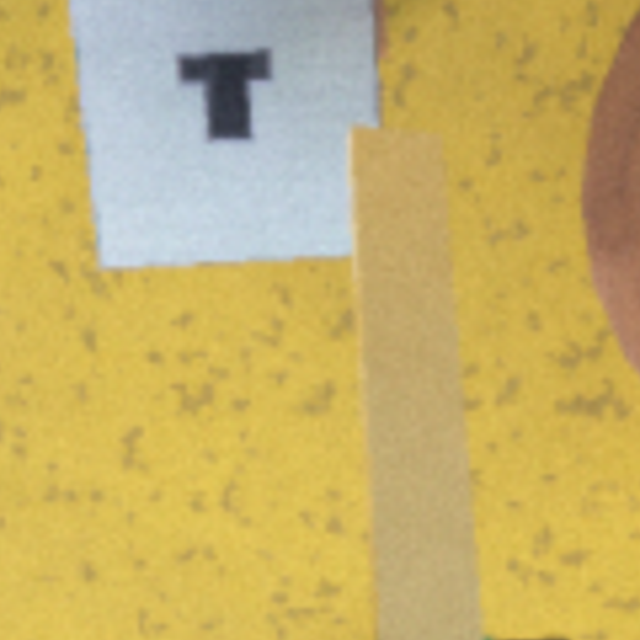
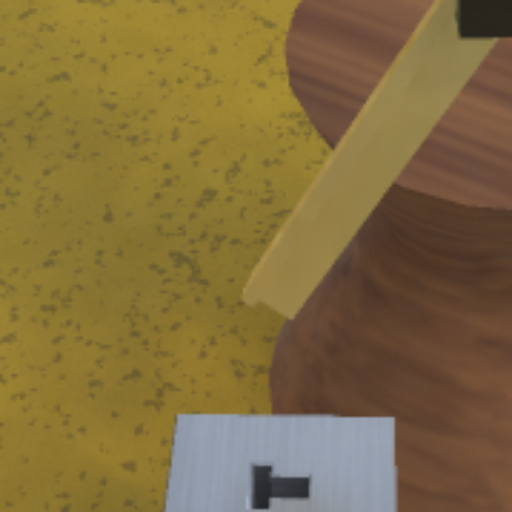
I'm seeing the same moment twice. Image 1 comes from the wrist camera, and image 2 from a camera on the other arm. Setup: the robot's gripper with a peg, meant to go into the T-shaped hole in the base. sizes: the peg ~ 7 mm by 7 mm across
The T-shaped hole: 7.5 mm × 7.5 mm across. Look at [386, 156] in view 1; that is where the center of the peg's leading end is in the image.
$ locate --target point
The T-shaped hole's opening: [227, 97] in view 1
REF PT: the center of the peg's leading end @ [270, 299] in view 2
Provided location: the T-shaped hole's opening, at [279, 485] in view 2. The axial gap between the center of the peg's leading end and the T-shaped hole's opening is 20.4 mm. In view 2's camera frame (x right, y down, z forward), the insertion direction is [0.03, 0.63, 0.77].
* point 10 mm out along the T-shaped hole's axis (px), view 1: [222, 137]
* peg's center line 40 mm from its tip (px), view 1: [417, 610]
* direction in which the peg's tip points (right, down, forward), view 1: [-0.05, -0.85, 0.52]
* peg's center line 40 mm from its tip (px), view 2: [451, 42]
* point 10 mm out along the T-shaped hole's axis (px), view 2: [277, 433]
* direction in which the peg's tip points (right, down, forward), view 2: [-0.47, 0.55, 0.69]
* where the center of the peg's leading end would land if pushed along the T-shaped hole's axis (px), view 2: [274, 412]
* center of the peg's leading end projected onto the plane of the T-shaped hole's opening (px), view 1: [380, 74]
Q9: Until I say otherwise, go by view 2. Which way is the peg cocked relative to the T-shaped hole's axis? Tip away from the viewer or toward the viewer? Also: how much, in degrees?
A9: away, 2°
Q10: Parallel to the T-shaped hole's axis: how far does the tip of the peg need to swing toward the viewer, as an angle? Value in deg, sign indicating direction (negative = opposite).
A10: +2
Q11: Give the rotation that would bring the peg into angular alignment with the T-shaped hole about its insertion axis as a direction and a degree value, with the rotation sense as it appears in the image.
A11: anticlockwise 13 deg
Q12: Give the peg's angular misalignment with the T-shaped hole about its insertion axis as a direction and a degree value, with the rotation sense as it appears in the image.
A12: clockwise 13 deg
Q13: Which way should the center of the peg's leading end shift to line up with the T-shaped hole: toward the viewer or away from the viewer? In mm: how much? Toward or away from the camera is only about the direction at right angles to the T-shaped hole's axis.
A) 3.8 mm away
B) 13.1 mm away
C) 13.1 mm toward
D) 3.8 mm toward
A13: C
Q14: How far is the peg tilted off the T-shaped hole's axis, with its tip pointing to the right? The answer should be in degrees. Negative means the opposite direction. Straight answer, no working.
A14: -30
